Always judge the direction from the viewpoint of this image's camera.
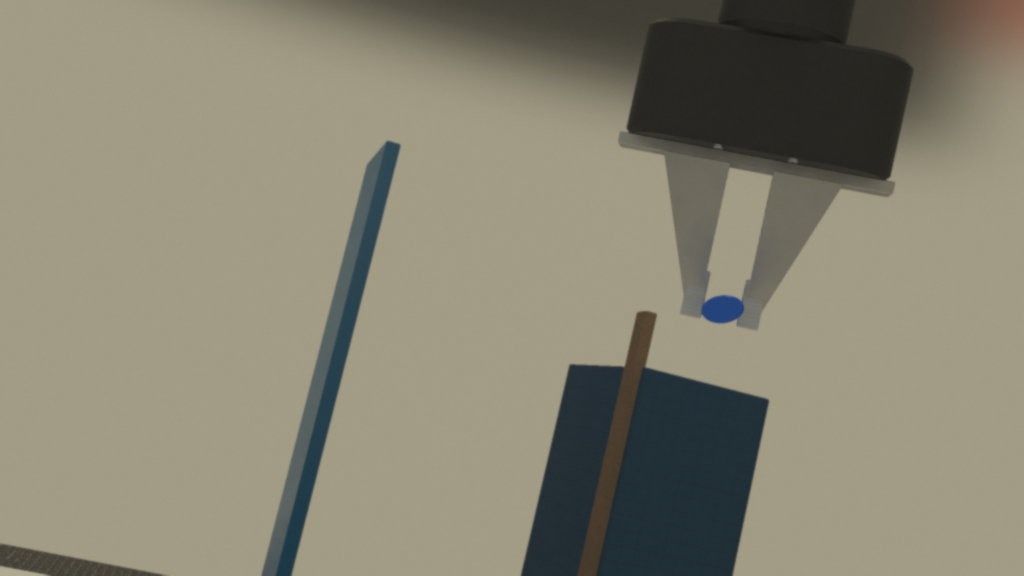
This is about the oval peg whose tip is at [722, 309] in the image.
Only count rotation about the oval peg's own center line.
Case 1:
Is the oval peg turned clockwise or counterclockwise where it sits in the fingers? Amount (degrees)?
counterclockwise, 19.0 deg
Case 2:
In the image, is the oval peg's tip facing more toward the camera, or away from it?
toward
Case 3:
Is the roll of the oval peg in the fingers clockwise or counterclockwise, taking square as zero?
counterclockwise
